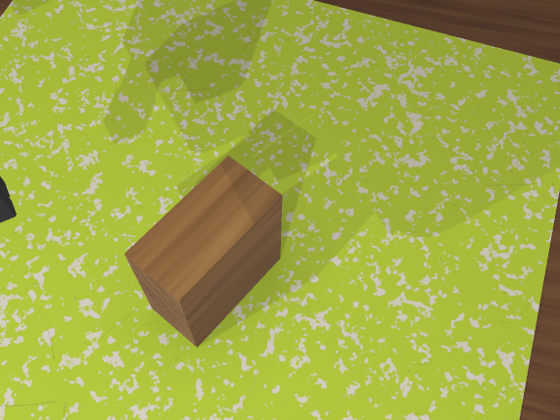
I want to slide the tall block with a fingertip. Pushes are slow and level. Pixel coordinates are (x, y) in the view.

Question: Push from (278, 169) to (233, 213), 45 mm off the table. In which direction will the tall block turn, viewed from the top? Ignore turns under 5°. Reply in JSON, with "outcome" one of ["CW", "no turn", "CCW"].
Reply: {"outcome": "no turn"}
